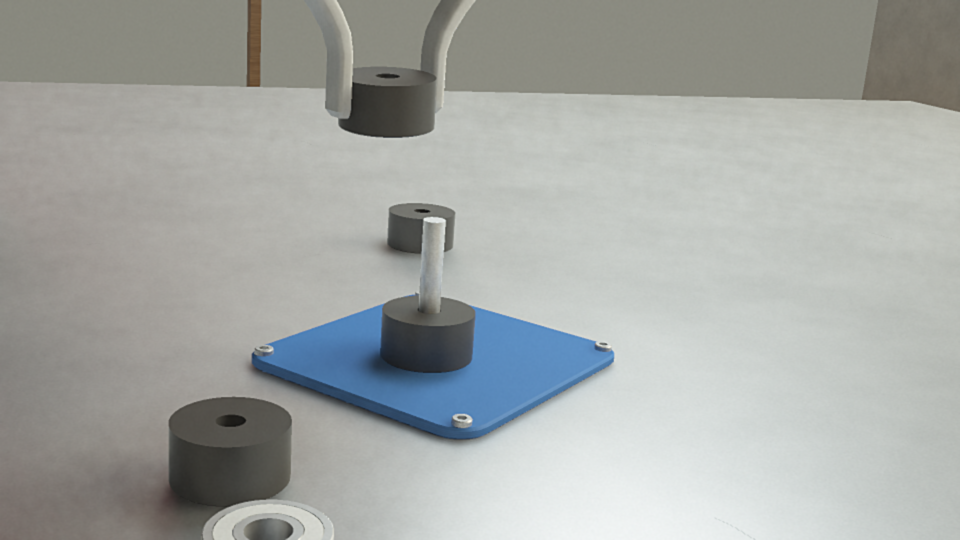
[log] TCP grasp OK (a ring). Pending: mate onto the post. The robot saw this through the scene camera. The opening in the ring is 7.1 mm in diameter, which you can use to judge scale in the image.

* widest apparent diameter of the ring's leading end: 96 px
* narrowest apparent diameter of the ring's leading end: 23 px
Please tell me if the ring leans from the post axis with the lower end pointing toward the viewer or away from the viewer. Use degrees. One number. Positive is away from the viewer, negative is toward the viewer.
4
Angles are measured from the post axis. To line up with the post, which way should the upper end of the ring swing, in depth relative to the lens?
Away from the lens
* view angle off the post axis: 76°
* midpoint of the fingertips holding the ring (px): (385, 114)
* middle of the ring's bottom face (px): (386, 126)
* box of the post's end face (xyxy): [423, 217, 445, 222]
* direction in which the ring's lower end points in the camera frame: [-0.05, 0.93, 0.35]
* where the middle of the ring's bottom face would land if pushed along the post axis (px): (382, 210)
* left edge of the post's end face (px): (423, 219)
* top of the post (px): (434, 219)
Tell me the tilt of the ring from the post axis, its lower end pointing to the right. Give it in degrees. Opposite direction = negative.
1
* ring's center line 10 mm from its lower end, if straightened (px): (388, 92)
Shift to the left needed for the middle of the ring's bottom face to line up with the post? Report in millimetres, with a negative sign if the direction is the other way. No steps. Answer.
-15.5
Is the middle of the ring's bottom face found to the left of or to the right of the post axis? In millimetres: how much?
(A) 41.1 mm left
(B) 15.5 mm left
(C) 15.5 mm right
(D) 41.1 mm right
B
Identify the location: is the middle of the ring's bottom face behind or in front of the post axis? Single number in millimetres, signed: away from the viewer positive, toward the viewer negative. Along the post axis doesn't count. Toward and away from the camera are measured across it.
7.5
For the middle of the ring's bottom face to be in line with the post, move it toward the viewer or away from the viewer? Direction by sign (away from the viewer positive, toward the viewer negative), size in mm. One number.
-7.5
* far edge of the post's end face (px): (434, 217)
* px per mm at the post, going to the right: 3.4
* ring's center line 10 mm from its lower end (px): (387, 92)
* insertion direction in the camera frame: [-0.07, 0.96, 0.28]
